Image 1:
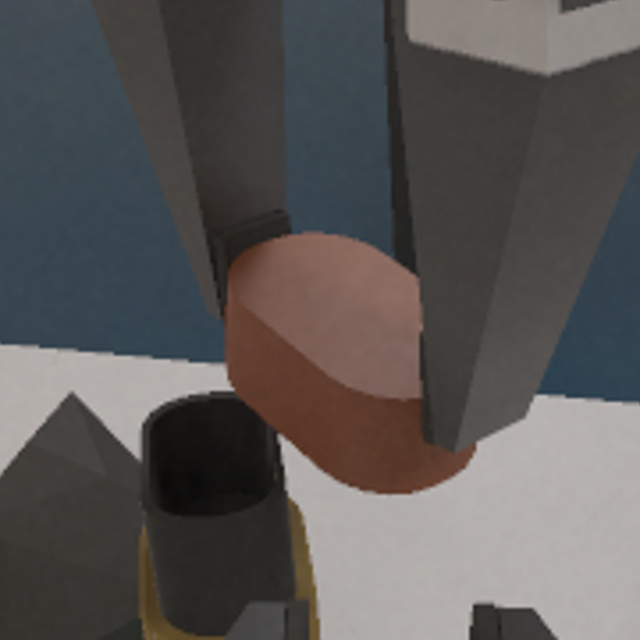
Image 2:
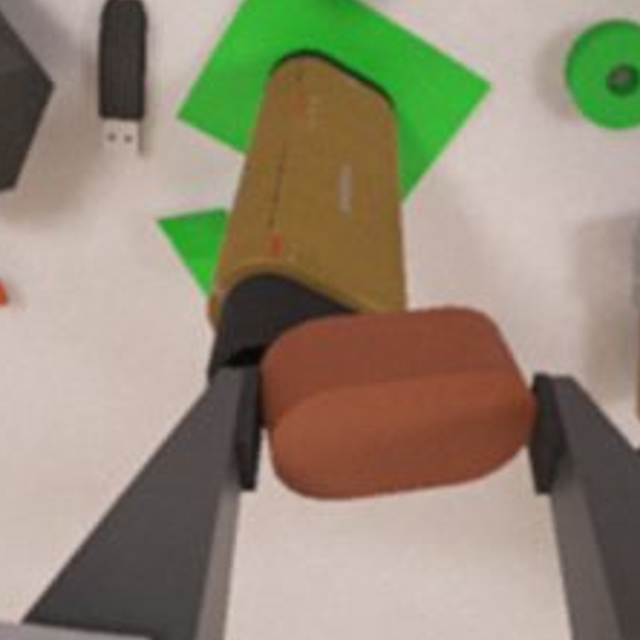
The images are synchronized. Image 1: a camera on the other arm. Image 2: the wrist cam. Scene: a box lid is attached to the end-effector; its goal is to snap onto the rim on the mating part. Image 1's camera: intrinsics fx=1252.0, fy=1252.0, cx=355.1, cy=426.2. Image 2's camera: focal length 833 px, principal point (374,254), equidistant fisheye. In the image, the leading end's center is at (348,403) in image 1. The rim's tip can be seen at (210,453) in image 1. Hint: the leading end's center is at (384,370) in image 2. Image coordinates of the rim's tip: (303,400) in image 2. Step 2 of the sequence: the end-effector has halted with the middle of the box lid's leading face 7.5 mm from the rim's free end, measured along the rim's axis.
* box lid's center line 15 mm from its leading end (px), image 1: (356,309)
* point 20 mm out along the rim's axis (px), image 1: (192,321)
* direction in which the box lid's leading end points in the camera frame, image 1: [-0.07, 0.77, 0.63]
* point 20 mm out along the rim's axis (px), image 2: (295,491)
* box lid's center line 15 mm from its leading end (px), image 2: (406,440)
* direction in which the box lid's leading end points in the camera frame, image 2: [-0.20, -0.54, 0.82]
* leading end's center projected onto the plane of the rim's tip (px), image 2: (383,338)
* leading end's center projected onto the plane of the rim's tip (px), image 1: (351,452)
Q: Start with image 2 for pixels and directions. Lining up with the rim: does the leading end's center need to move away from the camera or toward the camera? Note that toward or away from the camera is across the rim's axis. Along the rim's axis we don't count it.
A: away
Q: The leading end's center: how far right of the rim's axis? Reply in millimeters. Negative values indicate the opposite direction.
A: 13
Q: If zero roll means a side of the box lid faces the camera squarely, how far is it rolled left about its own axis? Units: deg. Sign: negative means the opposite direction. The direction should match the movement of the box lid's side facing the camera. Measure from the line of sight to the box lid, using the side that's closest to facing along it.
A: -15
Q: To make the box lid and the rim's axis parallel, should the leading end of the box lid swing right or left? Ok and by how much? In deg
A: right, 11°
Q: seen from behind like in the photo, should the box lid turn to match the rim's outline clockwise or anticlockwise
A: clockwise
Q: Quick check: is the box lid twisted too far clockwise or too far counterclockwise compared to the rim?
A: counterclockwise
